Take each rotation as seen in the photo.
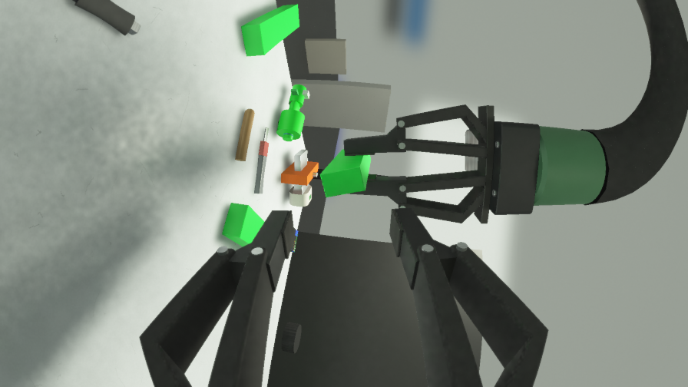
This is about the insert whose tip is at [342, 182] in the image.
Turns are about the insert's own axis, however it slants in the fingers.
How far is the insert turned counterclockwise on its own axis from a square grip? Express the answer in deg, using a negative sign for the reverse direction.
9
